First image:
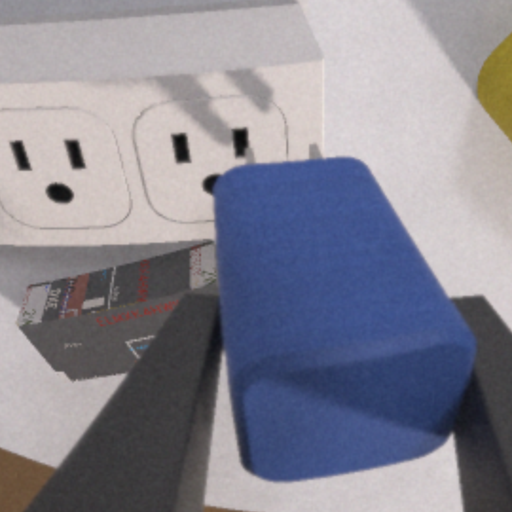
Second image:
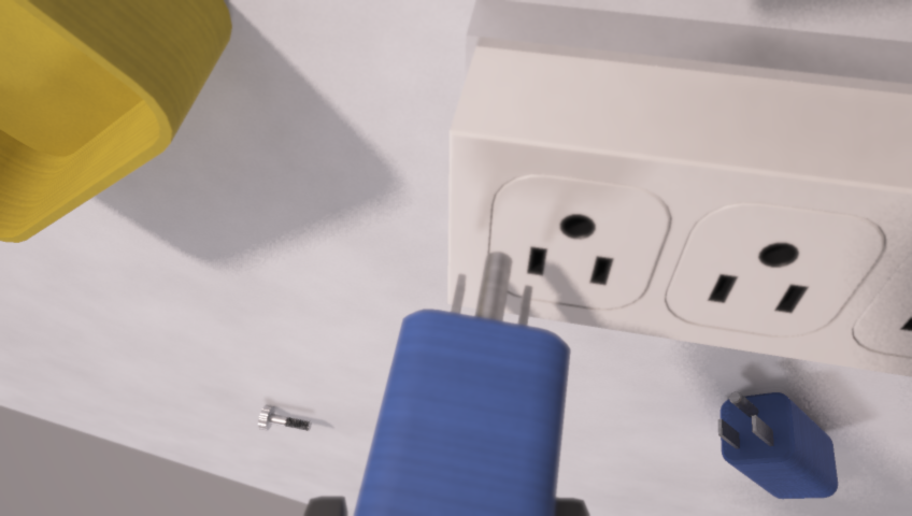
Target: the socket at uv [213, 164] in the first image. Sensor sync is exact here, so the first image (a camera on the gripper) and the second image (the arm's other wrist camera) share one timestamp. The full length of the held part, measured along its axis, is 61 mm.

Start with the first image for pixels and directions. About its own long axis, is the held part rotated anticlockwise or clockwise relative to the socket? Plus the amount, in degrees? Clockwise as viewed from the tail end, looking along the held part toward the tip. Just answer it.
Clockwise, 2.8 degrees
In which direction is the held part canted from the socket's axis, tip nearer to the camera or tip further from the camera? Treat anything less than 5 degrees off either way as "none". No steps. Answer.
Further
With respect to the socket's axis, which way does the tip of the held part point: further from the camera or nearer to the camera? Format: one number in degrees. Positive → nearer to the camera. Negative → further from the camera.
-10.6
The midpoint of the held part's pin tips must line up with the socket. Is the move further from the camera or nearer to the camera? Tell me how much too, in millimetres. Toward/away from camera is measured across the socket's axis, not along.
0 mm
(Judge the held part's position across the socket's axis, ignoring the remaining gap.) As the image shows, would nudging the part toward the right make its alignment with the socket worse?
Yes
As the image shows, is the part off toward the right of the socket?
Yes
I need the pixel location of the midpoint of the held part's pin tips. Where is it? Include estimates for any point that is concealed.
(281, 180)
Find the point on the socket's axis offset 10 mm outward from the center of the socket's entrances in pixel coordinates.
(216, 195)
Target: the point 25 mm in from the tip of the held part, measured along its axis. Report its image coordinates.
(303, 253)
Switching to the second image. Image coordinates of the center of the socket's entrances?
(572, 248)
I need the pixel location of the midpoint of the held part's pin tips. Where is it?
(496, 273)
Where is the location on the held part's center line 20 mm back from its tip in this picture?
(479, 373)
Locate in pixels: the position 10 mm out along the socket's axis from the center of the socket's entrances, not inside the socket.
(569, 288)
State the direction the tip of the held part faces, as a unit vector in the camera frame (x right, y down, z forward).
[0.18, -0.84, 0.51]
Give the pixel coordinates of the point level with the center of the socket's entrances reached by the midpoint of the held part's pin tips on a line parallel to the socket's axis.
(502, 241)
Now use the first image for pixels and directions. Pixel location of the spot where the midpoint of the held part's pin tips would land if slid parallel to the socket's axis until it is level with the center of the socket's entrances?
(275, 155)
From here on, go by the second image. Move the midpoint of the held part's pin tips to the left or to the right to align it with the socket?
Right
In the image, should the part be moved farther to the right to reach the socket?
Yes
